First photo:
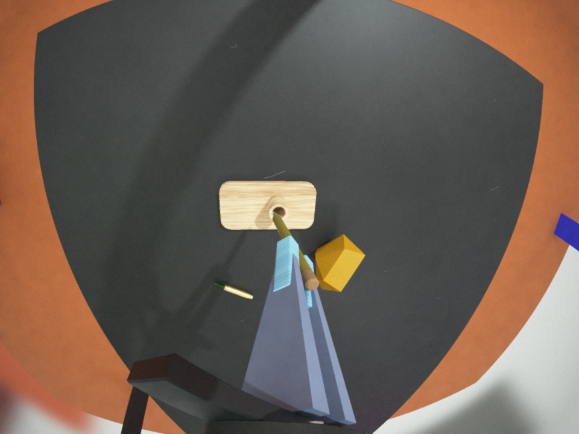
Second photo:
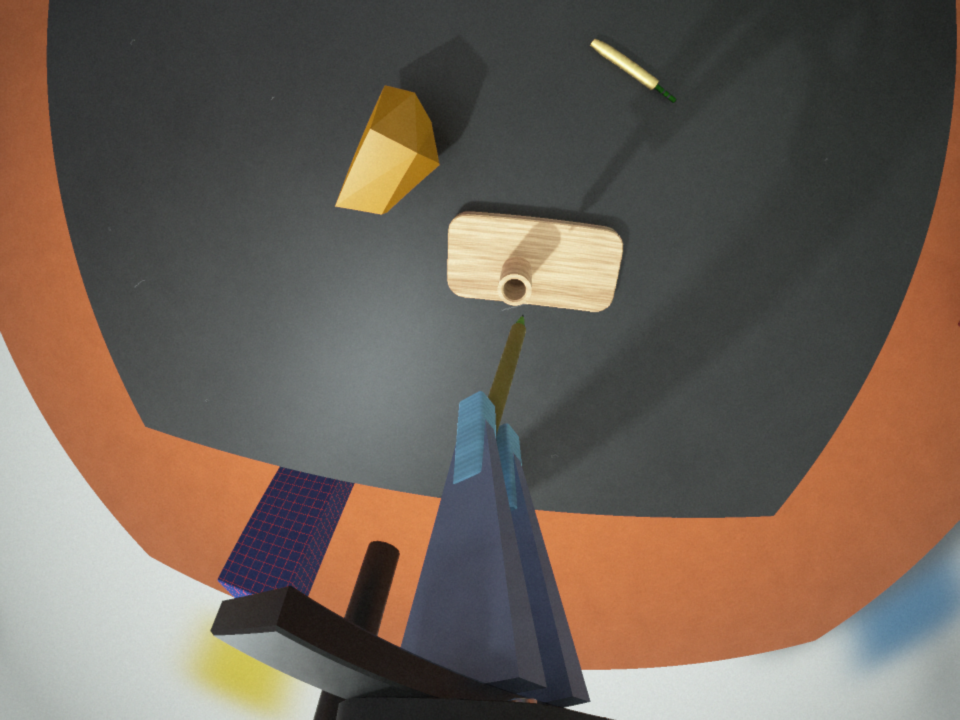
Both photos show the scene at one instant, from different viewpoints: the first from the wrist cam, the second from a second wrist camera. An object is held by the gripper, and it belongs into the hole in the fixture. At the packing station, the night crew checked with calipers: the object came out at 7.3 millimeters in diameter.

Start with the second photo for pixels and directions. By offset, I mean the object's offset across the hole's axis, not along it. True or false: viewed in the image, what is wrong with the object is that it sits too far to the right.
True
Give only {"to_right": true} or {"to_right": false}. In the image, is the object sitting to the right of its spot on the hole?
{"to_right": true}
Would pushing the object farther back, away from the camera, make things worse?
Yes
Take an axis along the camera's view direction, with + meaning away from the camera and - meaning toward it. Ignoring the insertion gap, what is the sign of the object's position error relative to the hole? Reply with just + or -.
+
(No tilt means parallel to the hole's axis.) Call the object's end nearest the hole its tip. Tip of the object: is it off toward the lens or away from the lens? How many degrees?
Toward the lens, 4°
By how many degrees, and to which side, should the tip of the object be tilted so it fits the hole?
6° to the left
